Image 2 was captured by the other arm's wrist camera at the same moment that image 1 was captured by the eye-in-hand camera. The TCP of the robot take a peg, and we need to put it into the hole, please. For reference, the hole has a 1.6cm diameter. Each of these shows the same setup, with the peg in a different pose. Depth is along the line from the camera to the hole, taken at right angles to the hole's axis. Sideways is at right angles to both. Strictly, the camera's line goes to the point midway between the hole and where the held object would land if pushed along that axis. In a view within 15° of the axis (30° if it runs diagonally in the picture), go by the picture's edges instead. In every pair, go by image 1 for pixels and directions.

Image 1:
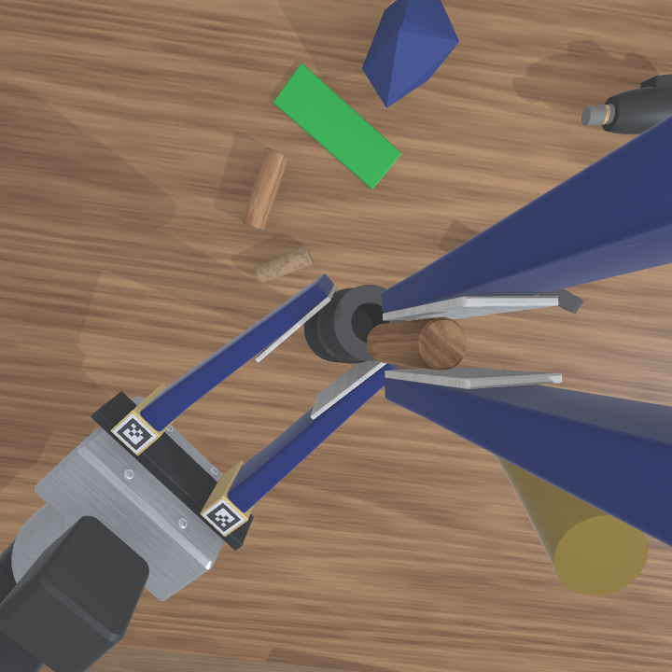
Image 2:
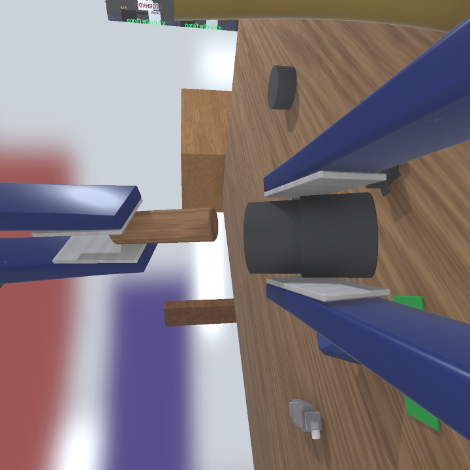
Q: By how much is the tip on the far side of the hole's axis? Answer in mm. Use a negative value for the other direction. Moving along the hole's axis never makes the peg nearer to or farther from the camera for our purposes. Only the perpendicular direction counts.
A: -1
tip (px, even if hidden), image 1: (384, 343)

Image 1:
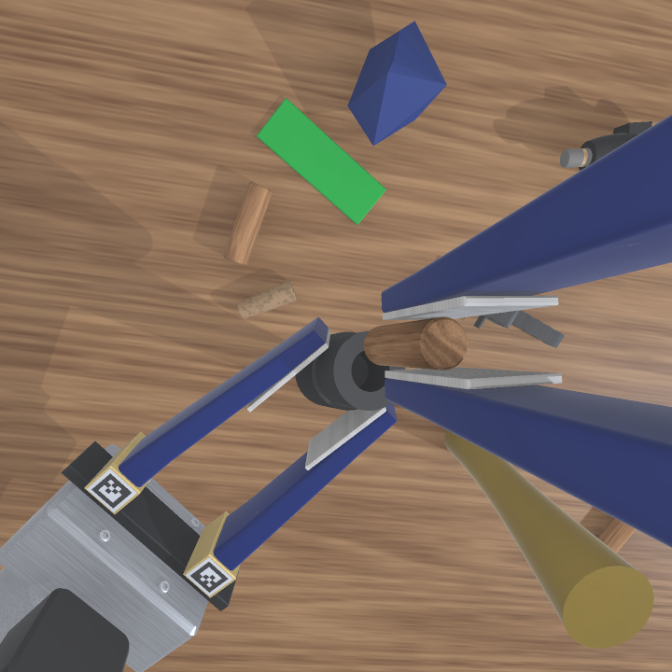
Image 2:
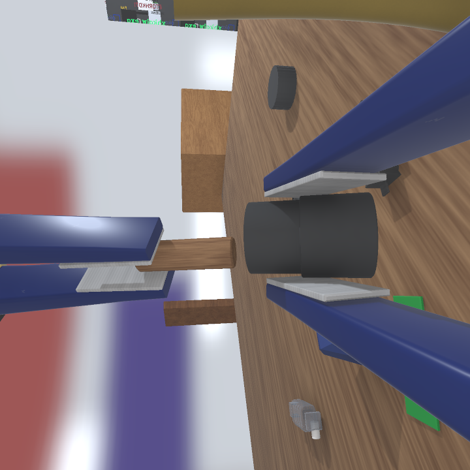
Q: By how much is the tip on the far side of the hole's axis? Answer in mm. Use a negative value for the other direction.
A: 1
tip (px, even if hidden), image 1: (381, 345)

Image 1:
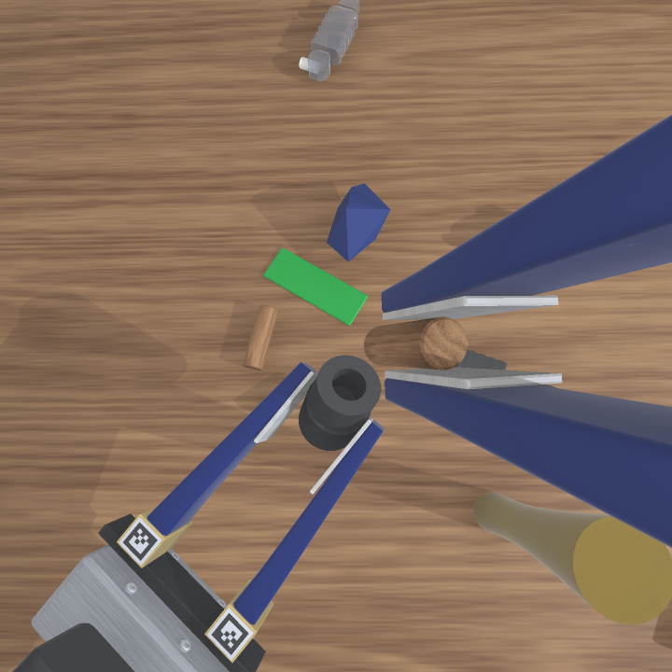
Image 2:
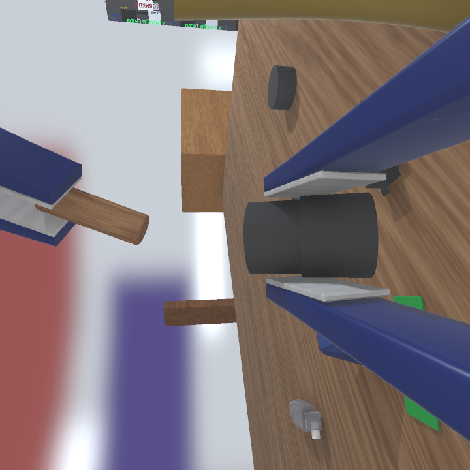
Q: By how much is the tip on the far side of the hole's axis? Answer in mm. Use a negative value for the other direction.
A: -6
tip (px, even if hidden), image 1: (381, 345)
